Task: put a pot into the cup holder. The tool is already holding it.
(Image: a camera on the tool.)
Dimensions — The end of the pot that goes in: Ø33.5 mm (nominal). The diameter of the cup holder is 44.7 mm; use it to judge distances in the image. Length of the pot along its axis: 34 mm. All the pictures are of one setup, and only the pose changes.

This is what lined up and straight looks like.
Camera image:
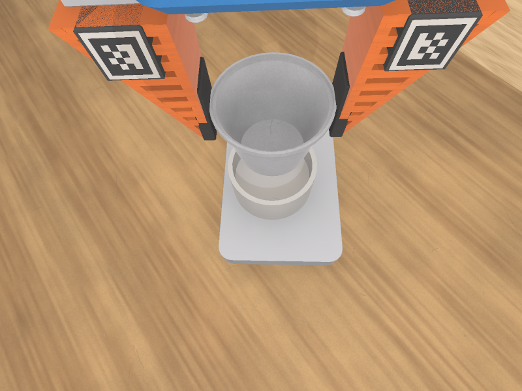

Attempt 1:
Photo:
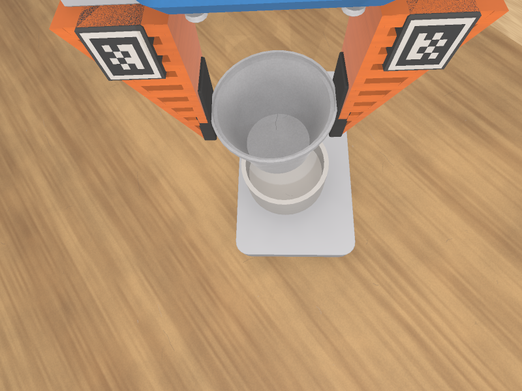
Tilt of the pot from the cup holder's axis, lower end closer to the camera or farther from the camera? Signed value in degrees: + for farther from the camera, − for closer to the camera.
0.8

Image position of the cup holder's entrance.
(284, 162)

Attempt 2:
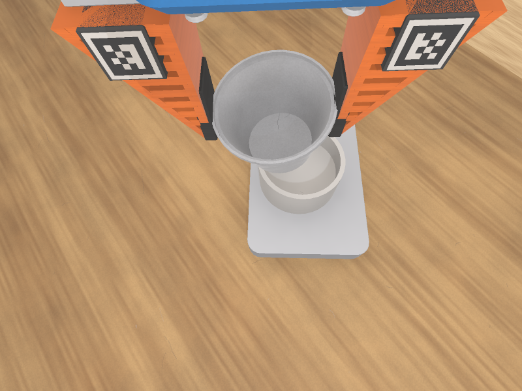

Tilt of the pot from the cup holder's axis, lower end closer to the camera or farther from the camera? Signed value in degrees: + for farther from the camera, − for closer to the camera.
8.4

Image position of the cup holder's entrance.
(301, 158)

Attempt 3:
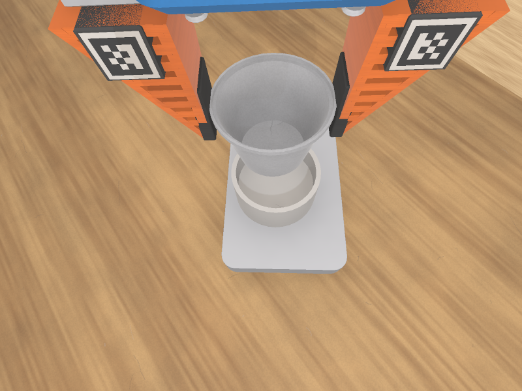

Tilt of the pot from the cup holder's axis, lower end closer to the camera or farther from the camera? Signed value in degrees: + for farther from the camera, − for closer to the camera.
0.0

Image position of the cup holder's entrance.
(275, 170)

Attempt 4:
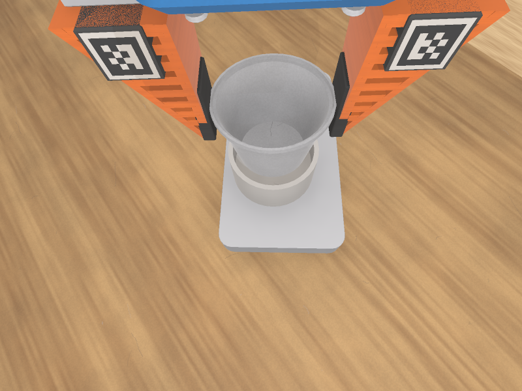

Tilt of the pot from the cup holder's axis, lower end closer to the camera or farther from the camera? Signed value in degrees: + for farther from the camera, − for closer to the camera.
-2.8

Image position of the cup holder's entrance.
(273, 148)

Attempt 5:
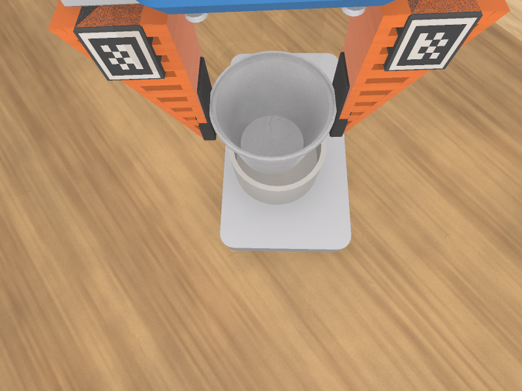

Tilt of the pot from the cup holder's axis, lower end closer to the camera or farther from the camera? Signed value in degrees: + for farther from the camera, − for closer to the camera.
-0.5

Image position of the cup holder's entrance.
(277, 144)

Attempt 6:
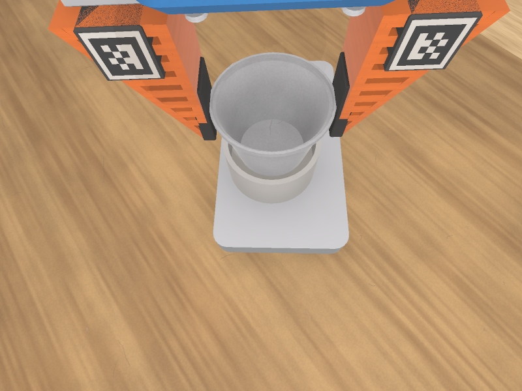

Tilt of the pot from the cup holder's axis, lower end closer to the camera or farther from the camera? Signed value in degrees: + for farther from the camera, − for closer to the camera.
0.0

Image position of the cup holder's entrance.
(271, 140)

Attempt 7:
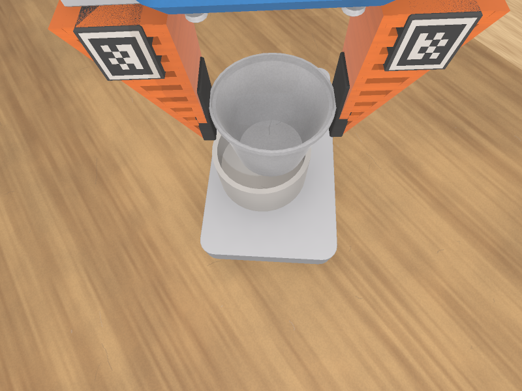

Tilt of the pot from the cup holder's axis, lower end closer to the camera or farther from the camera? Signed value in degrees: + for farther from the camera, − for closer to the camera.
-1.0

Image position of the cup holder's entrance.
(261, 148)
